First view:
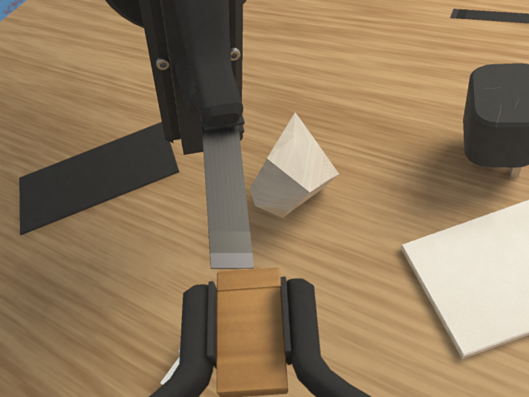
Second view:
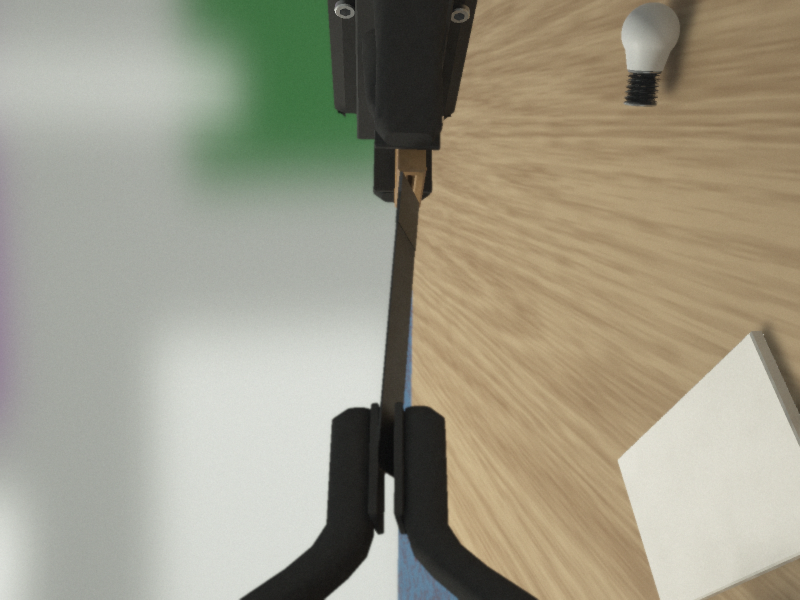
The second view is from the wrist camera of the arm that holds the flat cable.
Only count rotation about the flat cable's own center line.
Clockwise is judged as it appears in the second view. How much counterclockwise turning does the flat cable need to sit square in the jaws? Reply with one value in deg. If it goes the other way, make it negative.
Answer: -12

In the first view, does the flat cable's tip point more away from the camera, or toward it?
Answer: Toward

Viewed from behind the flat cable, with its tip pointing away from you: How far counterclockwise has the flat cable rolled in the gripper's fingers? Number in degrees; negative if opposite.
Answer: 12
